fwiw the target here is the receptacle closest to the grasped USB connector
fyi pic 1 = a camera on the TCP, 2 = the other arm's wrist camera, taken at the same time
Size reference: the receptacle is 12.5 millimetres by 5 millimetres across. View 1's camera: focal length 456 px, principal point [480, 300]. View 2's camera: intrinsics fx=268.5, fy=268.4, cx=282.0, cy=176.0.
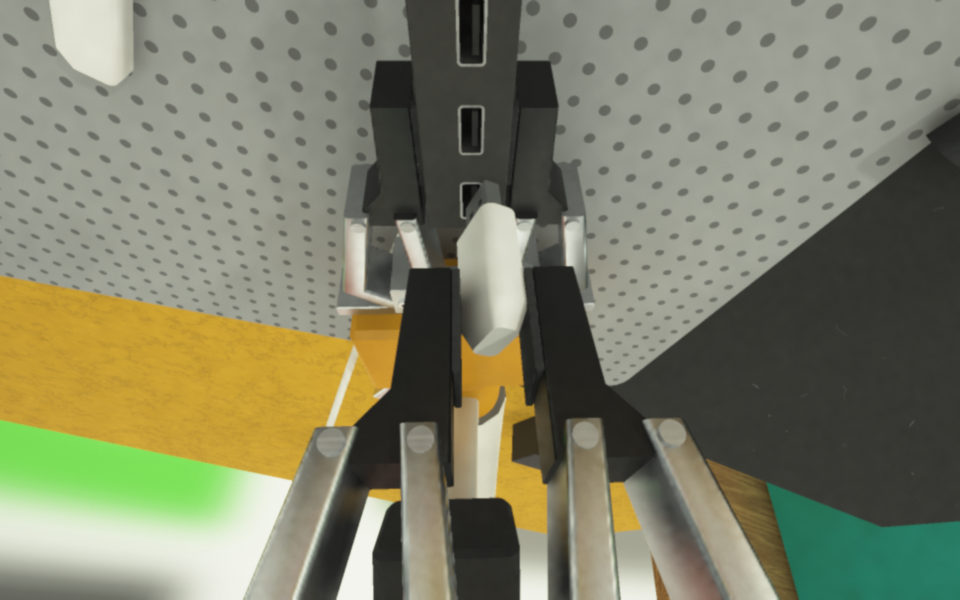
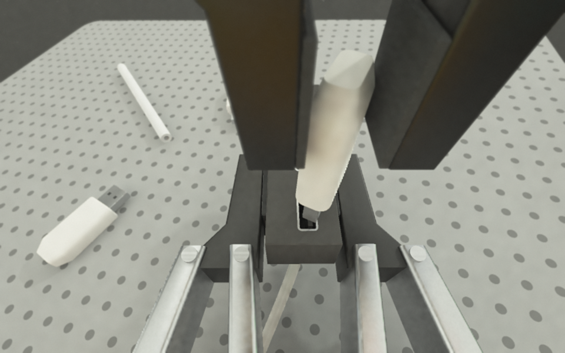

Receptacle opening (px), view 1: [471, 201]
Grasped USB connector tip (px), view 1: [481, 196]
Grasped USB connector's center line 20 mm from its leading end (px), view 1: [486, 251]
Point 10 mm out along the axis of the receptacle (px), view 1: [471, 227]
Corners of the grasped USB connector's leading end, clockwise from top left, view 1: [484, 178], [499, 184], [479, 213], [465, 209]
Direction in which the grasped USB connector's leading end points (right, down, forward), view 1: [-0.06, -0.82, 0.57]
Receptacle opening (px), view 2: [306, 210]
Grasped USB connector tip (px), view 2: [315, 205]
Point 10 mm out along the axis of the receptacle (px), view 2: [309, 192]
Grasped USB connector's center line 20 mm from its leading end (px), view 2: [326, 164]
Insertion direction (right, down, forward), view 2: [0.00, 0.61, 0.79]
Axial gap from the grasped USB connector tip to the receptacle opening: 0.3 mm
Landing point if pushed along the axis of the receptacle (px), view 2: [315, 205]
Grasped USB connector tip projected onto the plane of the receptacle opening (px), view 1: [481, 196]

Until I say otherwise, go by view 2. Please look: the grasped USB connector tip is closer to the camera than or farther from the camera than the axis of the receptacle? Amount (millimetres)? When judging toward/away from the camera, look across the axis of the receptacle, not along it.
2.4 mm farther

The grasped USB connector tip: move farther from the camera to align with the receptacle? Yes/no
No

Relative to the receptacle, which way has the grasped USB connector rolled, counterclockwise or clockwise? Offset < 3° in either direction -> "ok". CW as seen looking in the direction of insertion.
Clockwise

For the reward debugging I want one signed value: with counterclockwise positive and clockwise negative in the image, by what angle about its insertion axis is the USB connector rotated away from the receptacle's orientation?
-26°

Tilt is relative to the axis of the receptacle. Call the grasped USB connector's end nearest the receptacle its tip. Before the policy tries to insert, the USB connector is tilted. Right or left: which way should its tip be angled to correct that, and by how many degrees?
Right, 2 degrees

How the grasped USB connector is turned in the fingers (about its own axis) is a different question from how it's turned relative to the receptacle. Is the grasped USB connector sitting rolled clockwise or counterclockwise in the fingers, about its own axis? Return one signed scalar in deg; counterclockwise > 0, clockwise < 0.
-26
